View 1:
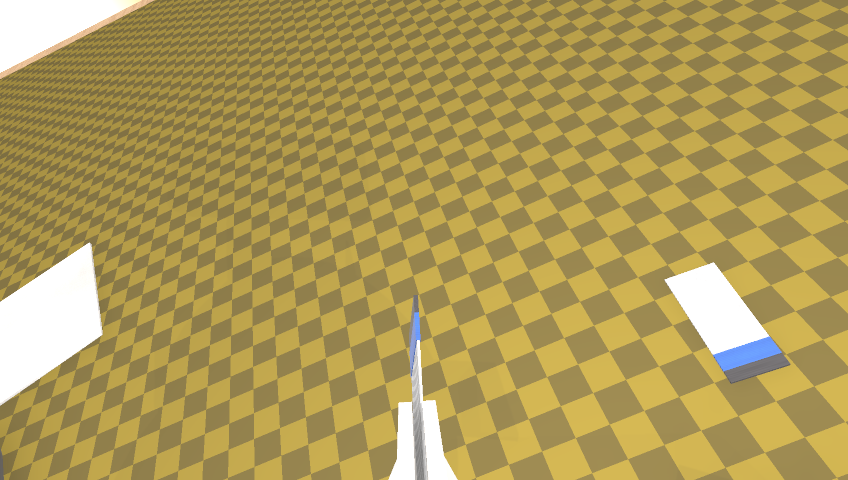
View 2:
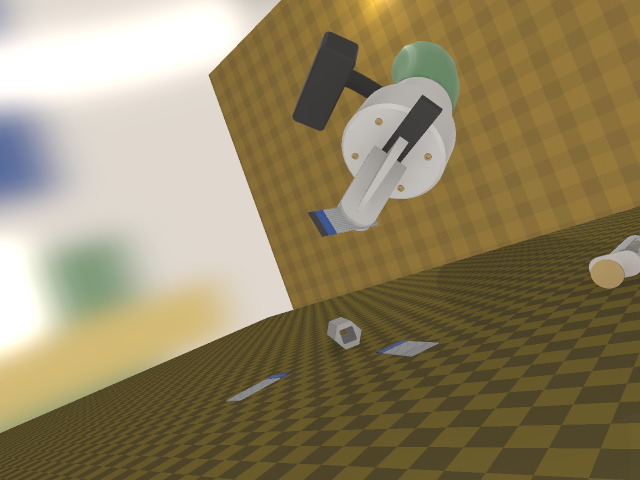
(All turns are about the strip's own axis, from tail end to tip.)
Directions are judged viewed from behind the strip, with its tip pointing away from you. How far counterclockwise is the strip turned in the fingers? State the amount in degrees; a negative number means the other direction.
-5
